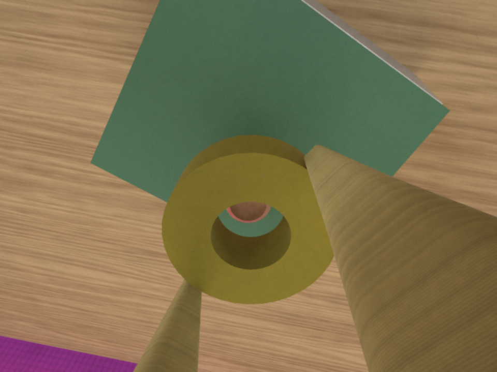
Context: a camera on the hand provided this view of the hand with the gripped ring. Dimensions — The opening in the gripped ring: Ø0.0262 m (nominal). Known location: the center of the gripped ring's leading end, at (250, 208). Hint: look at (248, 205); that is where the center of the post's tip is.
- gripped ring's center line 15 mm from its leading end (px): (250, 229)
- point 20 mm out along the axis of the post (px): (247, 233)
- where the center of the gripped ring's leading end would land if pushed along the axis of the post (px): (250, 207)

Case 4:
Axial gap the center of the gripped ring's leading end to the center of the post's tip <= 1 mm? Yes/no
yes
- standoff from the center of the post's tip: 0.0002 m
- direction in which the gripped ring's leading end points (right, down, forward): [0.00, -0.41, 0.91]
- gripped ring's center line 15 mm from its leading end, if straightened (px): (250, 229)
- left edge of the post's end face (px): (229, 204)

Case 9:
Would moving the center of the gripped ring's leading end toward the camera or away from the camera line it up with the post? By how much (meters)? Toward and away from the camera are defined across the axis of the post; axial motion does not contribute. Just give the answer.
0.0012 m toward

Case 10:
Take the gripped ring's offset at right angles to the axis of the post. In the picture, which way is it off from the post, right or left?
right

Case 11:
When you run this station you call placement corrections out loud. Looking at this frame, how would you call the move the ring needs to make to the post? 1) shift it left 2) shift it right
1
